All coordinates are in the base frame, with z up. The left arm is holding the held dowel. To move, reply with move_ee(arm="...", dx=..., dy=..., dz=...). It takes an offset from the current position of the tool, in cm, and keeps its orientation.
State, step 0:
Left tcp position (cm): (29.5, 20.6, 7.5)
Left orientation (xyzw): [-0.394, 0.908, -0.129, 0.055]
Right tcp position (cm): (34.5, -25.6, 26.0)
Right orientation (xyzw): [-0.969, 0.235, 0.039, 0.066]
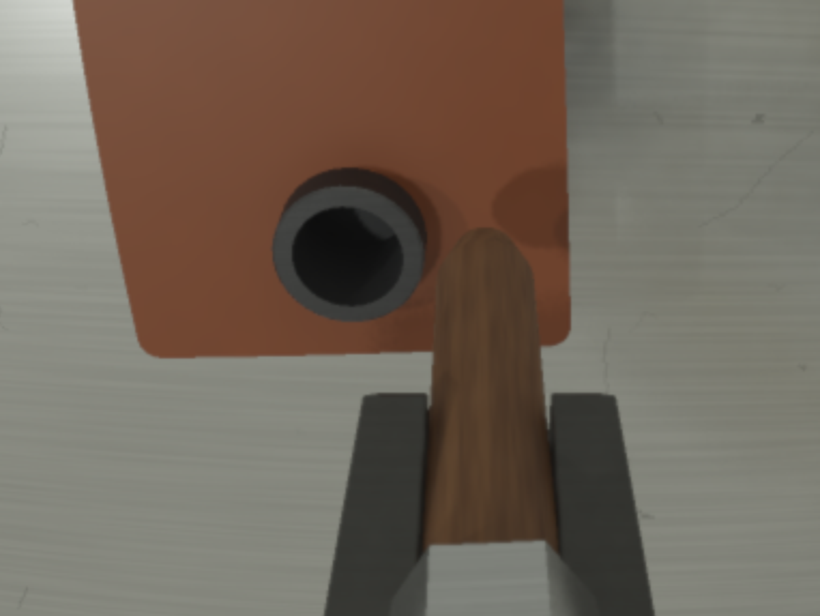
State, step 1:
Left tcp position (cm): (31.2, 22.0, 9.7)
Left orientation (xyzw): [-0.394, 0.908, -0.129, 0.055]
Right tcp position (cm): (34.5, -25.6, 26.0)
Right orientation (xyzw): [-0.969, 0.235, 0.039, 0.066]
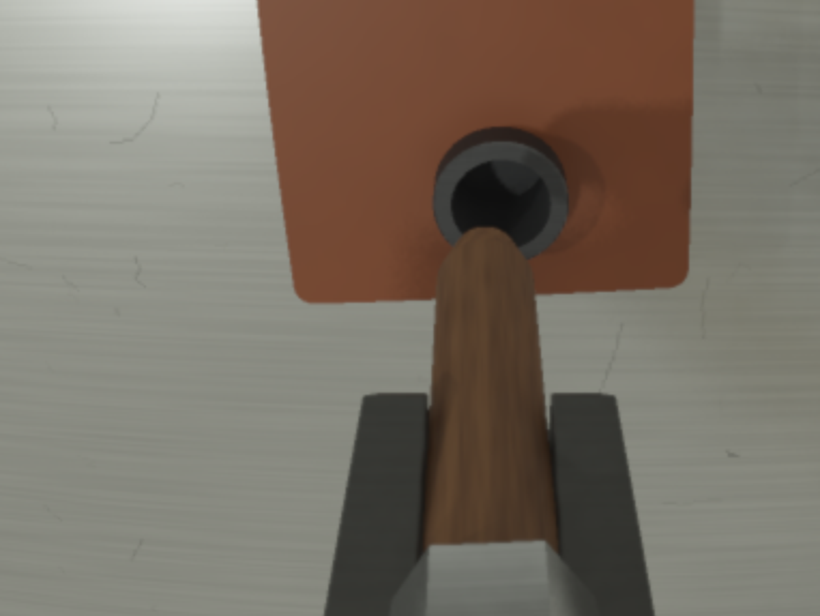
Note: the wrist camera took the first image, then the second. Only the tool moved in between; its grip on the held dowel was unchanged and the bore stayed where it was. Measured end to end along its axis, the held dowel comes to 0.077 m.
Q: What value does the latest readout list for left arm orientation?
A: [-0.394, 0.908, -0.129, 0.055]
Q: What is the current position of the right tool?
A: (34.5, -25.6, 26.0)
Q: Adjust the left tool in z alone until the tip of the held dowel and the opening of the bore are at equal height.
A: move_ee(arm="left", dx=0.0, dy=0.0, dz=-2.8)
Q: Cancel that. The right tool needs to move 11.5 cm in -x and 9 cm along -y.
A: move_ee(arm="right", dx=-11.5, dy=-9.0, dz=0.0)
